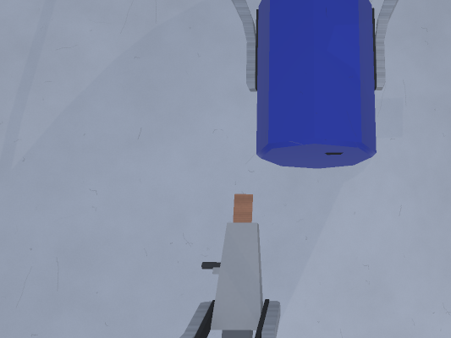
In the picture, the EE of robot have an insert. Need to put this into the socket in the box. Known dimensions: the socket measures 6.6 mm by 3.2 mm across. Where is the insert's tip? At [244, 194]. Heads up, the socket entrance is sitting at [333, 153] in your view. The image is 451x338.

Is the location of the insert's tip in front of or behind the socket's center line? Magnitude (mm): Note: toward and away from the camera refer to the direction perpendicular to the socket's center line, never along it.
11 mm in front
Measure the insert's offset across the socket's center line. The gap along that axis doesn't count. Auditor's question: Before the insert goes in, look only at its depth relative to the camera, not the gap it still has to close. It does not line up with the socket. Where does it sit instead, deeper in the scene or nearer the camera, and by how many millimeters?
Nearer the camera, 11 mm
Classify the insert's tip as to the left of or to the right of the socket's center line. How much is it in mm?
29 mm left
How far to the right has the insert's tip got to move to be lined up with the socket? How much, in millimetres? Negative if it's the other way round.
29
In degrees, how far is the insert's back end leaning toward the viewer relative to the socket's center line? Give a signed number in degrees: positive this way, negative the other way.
3
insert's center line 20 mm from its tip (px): [241, 261]
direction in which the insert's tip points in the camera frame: [0.01, -0.98, 0.22]
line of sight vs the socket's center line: 77 deg
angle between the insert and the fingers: 64 deg
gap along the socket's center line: 16 mm
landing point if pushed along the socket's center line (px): [245, 145]
